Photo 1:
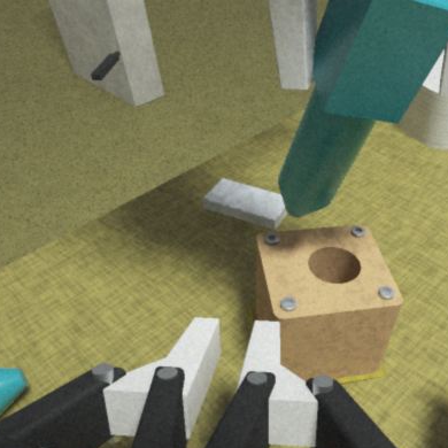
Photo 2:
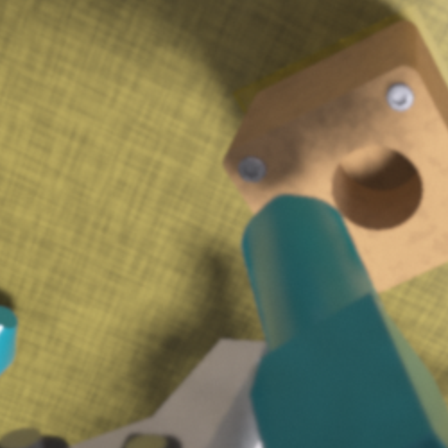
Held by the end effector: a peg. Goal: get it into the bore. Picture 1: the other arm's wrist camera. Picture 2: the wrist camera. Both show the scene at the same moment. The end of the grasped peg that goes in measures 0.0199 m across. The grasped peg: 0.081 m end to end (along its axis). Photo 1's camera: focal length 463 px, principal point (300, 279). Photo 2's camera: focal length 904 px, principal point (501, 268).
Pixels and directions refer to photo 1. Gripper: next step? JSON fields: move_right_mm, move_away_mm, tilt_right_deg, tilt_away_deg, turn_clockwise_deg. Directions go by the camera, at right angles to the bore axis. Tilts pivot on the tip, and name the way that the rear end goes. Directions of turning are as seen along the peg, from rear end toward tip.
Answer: {"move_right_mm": 16.9, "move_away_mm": -6.1, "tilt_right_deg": -15, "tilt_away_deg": 10, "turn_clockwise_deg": 0}
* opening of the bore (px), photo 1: (334, 264)
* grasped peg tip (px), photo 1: (295, 209)
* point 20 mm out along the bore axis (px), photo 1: (341, 222)
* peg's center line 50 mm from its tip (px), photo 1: (351, 92)
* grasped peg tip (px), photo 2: (284, 209)
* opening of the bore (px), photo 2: (377, 189)
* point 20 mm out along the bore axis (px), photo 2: (374, 228)
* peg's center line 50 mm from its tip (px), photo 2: (342, 369)
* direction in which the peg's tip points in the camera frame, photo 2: [-0.36, -0.55, 0.75]
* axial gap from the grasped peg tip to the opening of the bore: 19 mm
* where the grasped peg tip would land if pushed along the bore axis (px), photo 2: (294, 174)
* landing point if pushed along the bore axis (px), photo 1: (292, 248)
